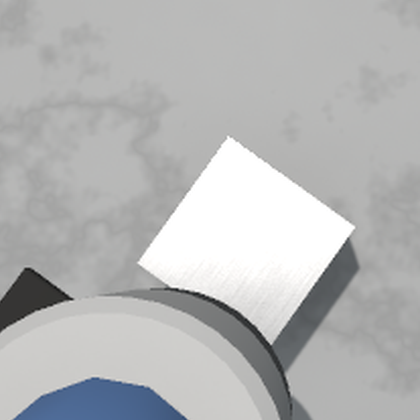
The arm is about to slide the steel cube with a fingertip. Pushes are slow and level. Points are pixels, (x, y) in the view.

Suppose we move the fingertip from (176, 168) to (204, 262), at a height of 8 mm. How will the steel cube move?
It slides, and turns counterclockwise by about 30° (seen from above).
